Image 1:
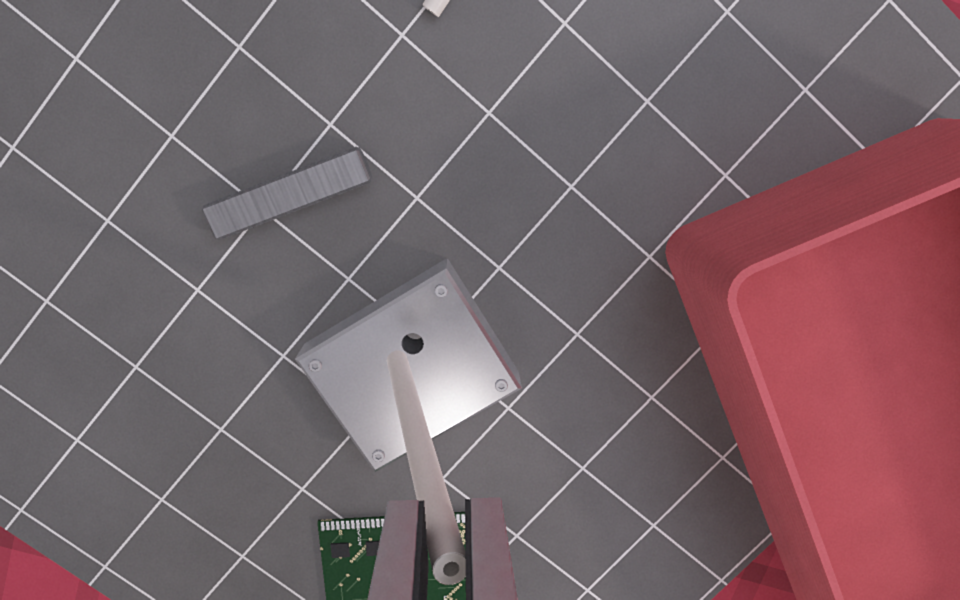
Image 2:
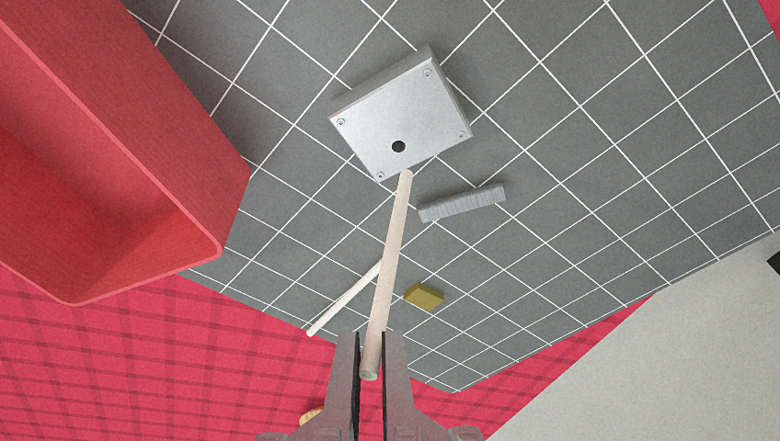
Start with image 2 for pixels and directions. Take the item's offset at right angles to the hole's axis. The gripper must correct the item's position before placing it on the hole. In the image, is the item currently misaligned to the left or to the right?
To the right
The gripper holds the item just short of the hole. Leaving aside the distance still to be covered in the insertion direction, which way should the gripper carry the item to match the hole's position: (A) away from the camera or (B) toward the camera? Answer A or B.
B
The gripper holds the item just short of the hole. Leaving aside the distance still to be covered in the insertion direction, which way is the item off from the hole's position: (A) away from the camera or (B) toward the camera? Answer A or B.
A
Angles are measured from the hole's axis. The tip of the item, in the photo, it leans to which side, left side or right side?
right
